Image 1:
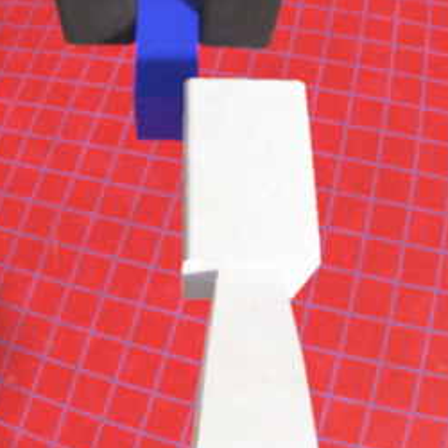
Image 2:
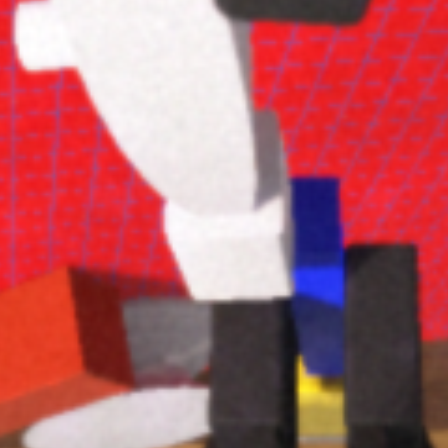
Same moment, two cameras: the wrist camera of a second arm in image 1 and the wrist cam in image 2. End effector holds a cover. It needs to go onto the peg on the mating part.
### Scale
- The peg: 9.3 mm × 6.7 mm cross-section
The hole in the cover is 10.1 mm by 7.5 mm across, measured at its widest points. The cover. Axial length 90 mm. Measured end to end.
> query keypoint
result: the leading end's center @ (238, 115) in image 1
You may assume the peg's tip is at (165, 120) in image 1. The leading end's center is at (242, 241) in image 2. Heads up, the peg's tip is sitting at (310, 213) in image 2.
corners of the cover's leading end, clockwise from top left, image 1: (184, 76), (304, 79), (281, 148), (183, 146)
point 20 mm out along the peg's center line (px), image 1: (161, 302)
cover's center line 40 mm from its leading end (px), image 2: (188, 53)
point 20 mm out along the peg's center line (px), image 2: (298, 130)
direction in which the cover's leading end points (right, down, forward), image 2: [0.23, 0.30, 0.93]
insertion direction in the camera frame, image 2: [0.23, 0.30, 0.93]
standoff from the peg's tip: 1.5 mm
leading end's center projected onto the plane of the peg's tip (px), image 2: (244, 246)
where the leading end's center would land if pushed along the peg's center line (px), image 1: (237, 103)

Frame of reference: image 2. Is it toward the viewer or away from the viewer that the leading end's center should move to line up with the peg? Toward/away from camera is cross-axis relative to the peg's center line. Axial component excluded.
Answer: away
